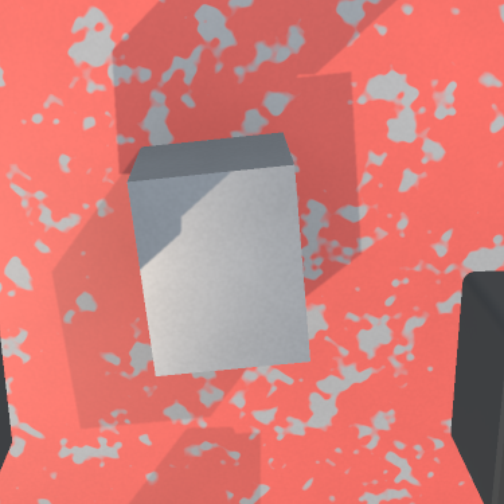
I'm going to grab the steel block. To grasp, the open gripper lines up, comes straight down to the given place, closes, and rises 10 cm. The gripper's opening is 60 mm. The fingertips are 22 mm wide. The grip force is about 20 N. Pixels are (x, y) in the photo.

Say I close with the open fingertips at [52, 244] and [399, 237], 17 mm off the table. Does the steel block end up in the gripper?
Yes
